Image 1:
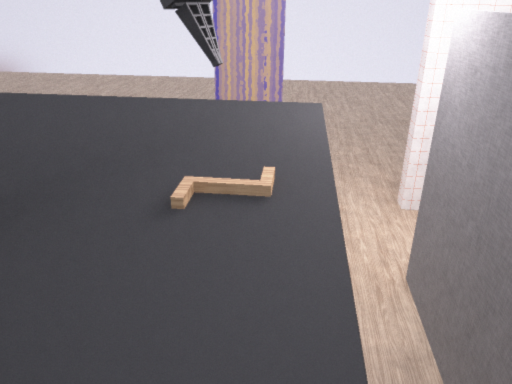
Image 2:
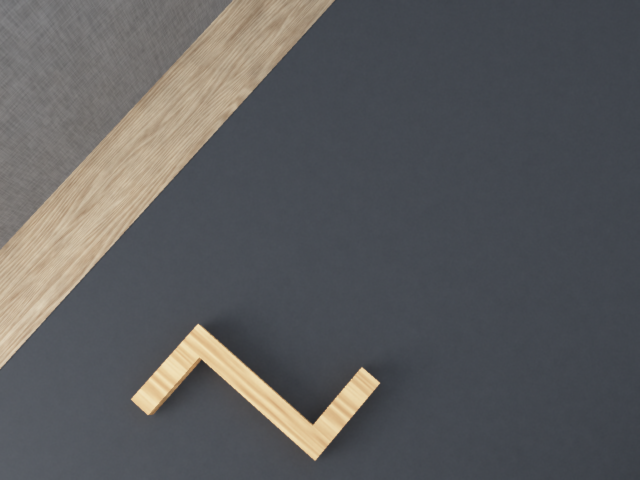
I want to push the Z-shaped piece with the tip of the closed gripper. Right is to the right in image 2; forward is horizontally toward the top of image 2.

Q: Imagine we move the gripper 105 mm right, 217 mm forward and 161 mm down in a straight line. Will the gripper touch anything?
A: Yes.
